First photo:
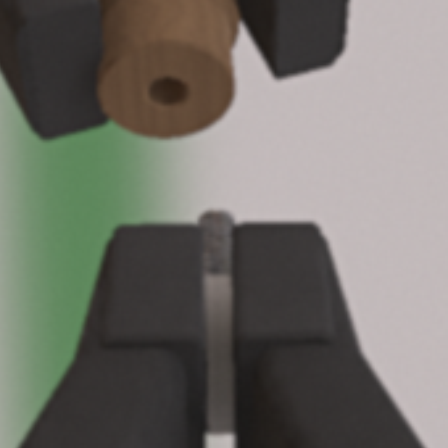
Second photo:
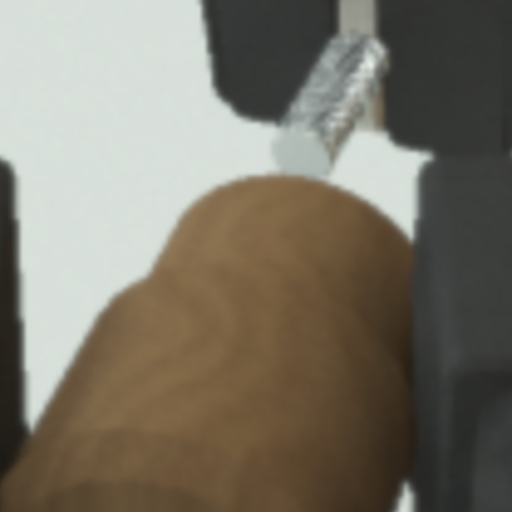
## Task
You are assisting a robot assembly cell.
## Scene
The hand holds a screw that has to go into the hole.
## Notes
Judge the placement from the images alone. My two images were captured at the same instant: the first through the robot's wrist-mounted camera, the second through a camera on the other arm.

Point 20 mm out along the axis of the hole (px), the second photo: [371, 136]
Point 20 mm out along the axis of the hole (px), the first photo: [173, 205]
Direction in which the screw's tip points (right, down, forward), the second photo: [-0.34, 0.52, -0.79]
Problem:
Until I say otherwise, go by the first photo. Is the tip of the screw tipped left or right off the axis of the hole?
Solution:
Right
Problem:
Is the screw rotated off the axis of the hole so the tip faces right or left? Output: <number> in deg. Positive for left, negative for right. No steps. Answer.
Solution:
-3
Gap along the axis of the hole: 20.4 mm
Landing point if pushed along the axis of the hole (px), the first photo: [207, 107]
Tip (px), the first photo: [216, 220]
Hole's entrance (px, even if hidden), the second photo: [300, 290]
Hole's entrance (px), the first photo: [167, 93]
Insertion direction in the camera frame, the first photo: [-0.09, -0.73, 0.68]
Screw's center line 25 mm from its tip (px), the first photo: [218, 382]
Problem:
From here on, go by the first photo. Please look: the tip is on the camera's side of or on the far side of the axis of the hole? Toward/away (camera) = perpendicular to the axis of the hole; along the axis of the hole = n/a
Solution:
Far side
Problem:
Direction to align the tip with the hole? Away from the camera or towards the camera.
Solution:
Towards
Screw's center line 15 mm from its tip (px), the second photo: [360, 52]
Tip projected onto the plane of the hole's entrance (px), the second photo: [223, 313]
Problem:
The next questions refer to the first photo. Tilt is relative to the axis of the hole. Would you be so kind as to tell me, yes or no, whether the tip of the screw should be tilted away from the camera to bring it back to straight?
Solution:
No
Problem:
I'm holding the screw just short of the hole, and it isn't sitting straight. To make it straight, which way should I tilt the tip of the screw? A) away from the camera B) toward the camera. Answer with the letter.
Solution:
B
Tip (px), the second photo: [301, 157]
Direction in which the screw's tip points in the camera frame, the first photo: [-0.03, -0.70, 0.72]
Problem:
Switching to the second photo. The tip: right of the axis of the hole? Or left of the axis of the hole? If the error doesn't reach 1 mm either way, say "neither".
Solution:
Left
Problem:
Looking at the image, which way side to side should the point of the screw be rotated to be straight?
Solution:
Right
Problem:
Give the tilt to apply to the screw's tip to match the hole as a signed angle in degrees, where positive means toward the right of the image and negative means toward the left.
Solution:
+2°
